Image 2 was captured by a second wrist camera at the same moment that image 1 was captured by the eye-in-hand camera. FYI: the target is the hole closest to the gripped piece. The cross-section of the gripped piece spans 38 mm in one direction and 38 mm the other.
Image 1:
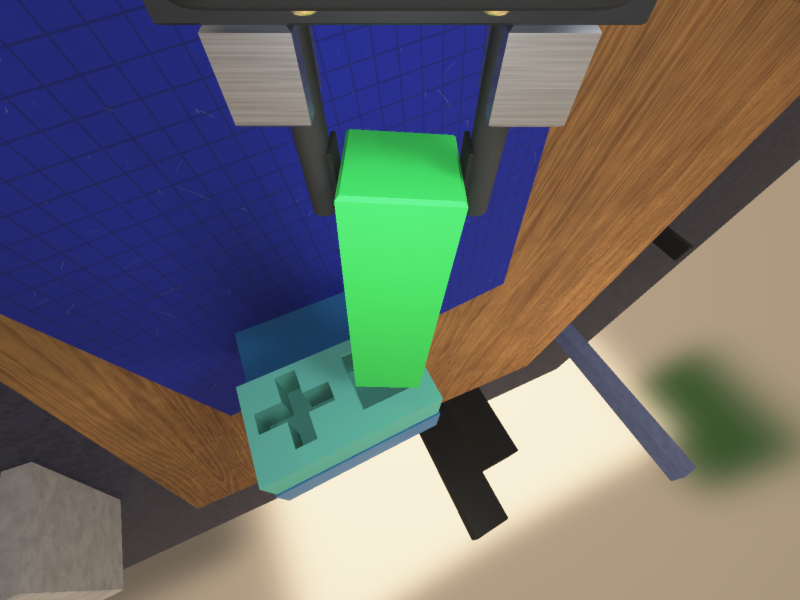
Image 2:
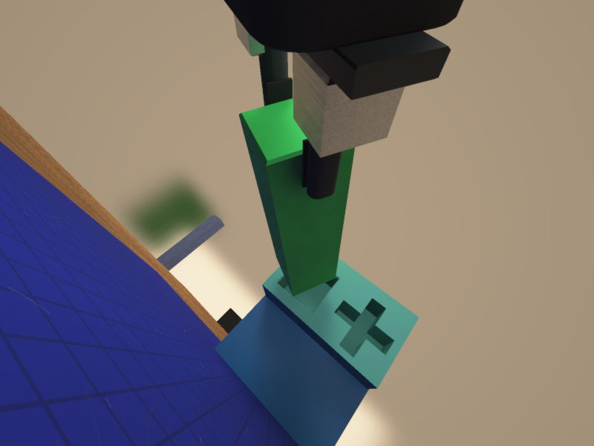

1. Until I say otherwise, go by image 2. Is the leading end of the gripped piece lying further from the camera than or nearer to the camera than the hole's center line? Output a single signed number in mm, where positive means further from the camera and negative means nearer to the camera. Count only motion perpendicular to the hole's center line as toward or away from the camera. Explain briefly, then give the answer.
Image 2: tip at (305, 268), hole at (308, 280)
Image 1: tip at (388, 359), hole at (378, 369)
Let g be the gap along the axis, d the offset away from image 2's camera, and s the offset to the right in image 2
s ≈ -3.7 mm
In image 2 it looks 10.1 mm out along the axis: 0.36 g + 0.93 d + 0.02 s = 10.1
In image 1 it looks 5.2 mm out along the axis: 0.38 g - 0.56 d - 0.73 s = 5.2
Solving: g = 14.5 mm, d = 5.3 mm
Answer: 5.3
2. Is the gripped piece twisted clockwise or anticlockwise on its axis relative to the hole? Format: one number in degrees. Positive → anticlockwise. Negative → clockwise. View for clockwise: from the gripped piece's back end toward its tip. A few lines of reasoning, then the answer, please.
Across its tip, its midline runs from (285, 276) to (323, 260)
Matched to the hole, that would run from (291, 283) to (318, 254)
So it's rolled about 26° clockwise
Answer: -26
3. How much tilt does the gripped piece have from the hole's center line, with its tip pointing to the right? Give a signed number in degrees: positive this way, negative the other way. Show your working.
Tip at (305, 268)
50 mm back along its center line: (302, 236)
If it were straight, that would be at (306, 238)
The difference has a component of 4.6 px to the left
At about 1.44 px/mm, that's 4.6 / 1.44 = 3.2 mm
Its back end leans asin(3.2 / 50) = 4° that way, so its tip points to the right
Answer: 4
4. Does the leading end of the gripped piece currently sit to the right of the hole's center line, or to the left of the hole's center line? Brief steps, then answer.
Tip at (305, 268), hole at (308, 280)
Gap along the axis ≈ 14.5 mm
Pushed straight in, it lands at (304, 274)
Its miss has a component of 4.1 px to the left
Scale that way ≈ 1.12 px/mm
Offset = 4.1 / 1.12 = 3.7 mm
Answer: left
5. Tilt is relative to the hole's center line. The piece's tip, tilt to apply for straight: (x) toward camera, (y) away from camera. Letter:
y
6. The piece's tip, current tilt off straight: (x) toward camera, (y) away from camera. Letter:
x
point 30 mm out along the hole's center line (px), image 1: (376, 349)
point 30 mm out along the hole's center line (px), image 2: (309, 267)
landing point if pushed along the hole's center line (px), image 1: (388, 368)
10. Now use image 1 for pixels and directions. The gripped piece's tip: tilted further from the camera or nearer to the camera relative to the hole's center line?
nearer
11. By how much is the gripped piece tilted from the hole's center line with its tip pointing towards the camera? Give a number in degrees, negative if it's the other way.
2
